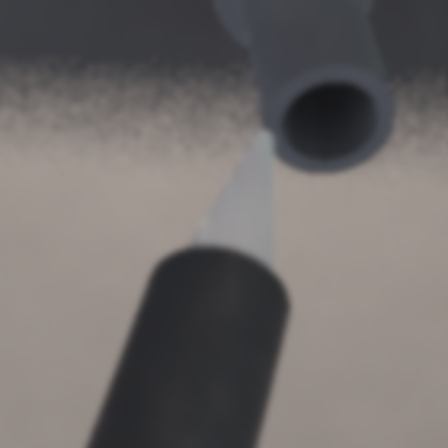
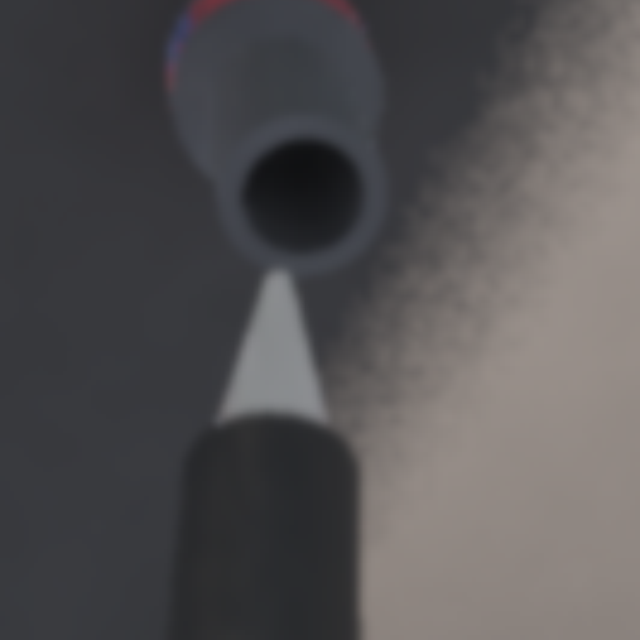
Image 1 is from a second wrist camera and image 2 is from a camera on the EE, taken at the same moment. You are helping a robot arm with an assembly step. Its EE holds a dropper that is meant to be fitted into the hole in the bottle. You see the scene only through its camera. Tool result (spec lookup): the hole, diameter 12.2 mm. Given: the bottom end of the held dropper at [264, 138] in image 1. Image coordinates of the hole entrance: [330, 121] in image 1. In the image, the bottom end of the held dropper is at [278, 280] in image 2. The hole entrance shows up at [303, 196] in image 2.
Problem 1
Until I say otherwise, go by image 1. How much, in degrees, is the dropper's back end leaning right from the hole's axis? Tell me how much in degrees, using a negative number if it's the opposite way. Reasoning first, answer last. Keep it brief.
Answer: Leading end at [264, 138]
30 mm back along its center line: [214, 311]
If it were straight, that would be at [293, 313]
The difference has a component of 77.0 px left
At about 9.72 px/mm, that's 77.0 / 9.72 = 7.9 mm
Its back end leans asin(7.9 / 30) = 15° that way, so its leading end points right
Answer: -15
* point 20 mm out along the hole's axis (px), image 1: [357, 229]
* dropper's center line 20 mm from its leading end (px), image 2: [273, 415]
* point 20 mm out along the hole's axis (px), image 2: [323, 274]
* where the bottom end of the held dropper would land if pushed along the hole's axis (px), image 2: [277, 274]
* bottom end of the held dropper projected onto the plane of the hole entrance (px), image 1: [262, 130]
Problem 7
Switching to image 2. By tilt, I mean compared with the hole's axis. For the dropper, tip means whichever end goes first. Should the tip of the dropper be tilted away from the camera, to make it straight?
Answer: Yes
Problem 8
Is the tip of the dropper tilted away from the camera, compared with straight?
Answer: No
